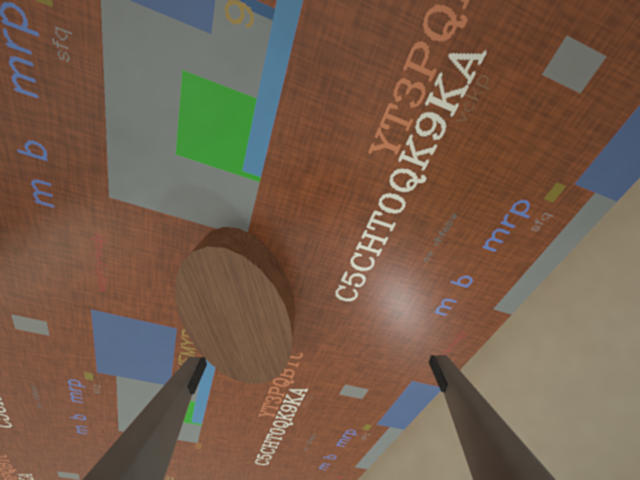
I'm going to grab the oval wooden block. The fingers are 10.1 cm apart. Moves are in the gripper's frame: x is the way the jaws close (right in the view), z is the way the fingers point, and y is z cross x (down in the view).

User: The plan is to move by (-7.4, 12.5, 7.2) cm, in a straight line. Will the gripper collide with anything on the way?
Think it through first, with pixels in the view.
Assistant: Path of the gripper's tip: (318, 359) to (238, 380)
Height above the table: 8.0 cm to 0.8 cm
Nothing is in the way.
Answer: No.

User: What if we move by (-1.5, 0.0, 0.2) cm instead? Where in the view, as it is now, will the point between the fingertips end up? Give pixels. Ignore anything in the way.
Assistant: (284, 356)

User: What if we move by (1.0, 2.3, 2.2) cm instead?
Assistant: (336, 350)
